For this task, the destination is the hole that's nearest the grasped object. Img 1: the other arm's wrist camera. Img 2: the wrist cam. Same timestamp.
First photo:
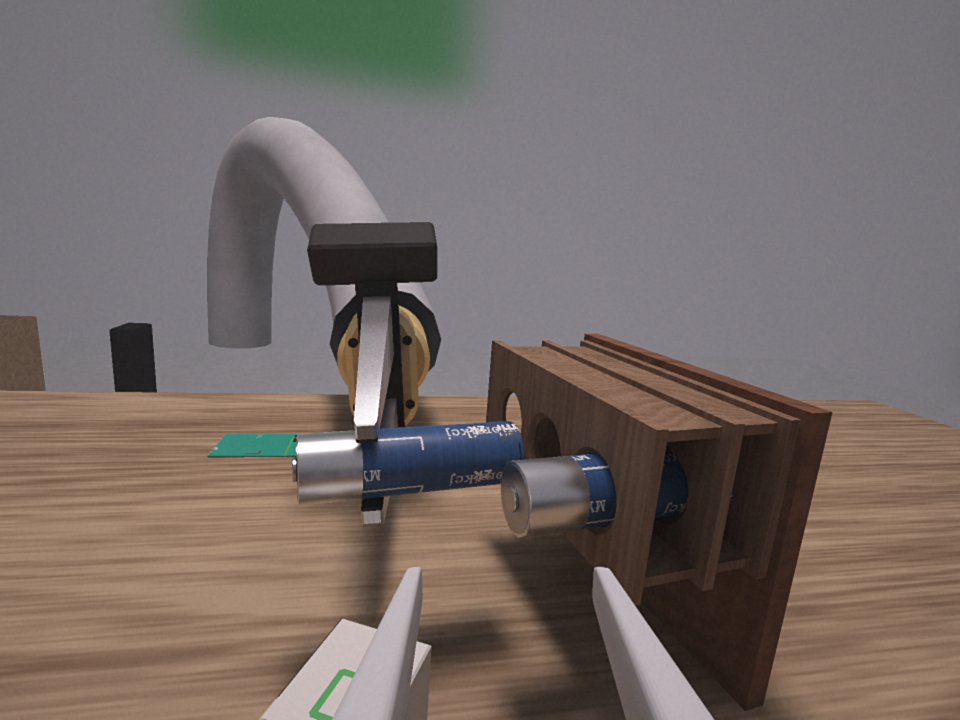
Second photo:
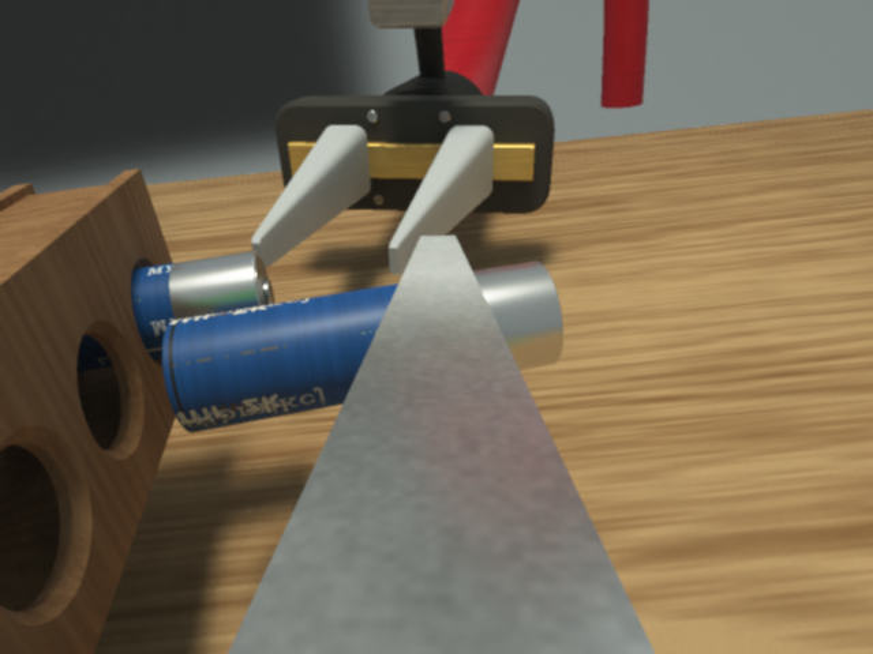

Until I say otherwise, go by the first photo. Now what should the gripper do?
It's lined up and straight, so push it straight in.
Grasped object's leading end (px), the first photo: (512, 451)
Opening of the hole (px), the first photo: (543, 448)
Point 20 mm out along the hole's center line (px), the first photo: (490, 452)
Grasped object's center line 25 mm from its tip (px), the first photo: (442, 457)
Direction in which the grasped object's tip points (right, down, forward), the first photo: [0.94, -0.01, 0.35]
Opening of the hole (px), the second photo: (114, 389)
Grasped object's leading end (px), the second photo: (183, 376)
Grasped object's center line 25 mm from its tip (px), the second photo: (319, 352)
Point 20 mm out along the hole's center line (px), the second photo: (227, 368)
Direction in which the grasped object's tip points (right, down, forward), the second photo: [-0.98, 0.17, -0.13]
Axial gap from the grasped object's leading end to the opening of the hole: 12.0 mm
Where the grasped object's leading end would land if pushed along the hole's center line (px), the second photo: (114, 388)
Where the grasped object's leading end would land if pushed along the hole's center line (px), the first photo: (543, 449)
